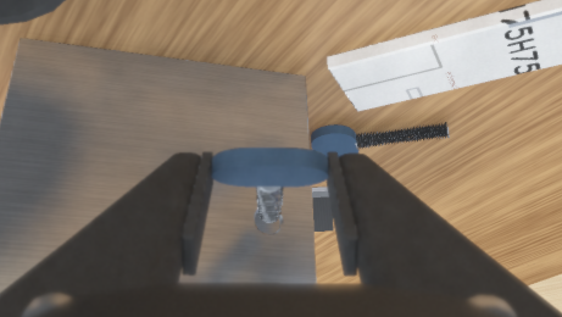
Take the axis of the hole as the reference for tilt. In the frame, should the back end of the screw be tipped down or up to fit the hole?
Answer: up

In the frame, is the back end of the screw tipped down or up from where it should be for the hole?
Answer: down

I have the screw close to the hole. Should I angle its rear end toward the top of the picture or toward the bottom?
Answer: Top

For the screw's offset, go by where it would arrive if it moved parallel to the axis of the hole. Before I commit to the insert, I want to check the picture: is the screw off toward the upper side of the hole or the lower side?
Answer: It's off toward the lower side in the picture.

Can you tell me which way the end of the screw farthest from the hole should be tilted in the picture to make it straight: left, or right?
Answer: Right

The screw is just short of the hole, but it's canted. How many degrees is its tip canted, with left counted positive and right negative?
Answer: -14°

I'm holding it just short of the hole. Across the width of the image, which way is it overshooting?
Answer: To the left.
